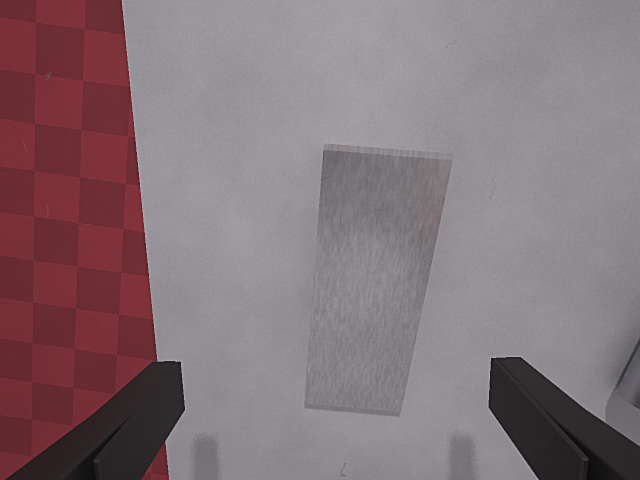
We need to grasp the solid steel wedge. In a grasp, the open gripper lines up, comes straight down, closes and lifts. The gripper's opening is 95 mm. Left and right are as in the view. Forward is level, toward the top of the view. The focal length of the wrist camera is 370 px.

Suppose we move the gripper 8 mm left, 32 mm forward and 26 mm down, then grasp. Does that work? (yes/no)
yes
